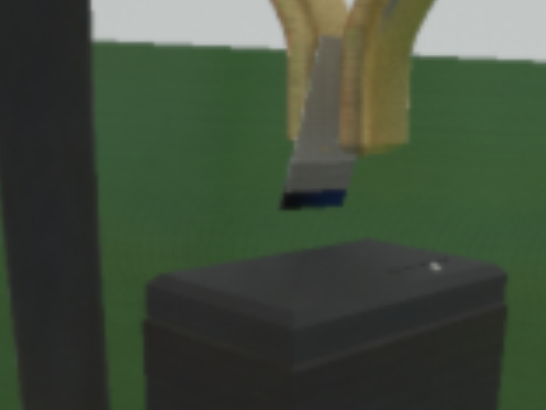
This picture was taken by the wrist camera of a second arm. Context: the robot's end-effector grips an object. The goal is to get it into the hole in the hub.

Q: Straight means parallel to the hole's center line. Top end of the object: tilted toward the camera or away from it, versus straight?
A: Toward

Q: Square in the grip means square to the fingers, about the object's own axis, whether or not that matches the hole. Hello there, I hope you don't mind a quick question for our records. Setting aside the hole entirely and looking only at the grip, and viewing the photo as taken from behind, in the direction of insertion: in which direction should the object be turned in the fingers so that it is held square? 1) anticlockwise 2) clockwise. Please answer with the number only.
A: 1

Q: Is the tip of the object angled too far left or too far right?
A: Too far left

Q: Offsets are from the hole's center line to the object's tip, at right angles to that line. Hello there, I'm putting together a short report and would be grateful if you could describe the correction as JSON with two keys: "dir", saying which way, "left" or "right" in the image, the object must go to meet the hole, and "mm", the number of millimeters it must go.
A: {"dir": "right", "mm": 21.2}

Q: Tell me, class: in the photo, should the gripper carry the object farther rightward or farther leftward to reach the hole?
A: It should carry it farther rightward.

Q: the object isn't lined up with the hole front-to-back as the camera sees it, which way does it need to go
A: forward, toward the camera
